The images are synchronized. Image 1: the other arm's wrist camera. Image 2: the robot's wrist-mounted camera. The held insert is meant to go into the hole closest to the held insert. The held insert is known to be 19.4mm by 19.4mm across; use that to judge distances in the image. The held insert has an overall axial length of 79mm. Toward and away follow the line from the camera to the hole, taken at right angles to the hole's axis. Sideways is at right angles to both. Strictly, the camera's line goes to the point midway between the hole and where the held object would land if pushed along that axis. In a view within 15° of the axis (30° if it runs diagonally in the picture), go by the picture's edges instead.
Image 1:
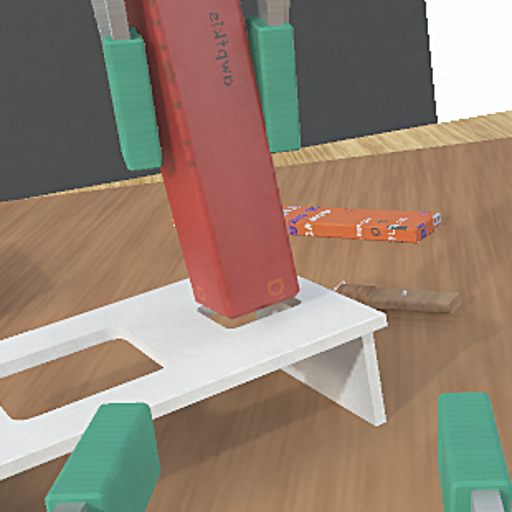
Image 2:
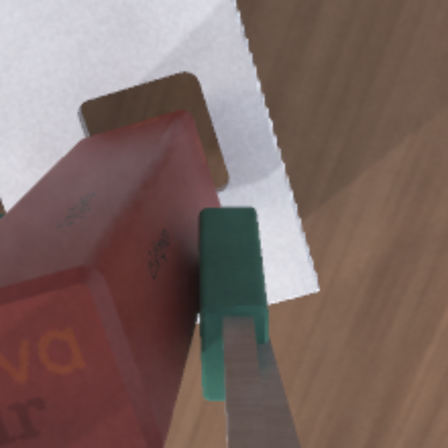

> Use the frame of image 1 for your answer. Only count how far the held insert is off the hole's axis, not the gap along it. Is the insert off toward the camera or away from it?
toward

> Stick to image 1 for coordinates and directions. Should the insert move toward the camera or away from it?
away

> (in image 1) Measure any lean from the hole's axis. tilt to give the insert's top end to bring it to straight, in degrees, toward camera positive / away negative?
+2°

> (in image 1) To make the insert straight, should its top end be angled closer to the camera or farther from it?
It should be angled closer to the camera.
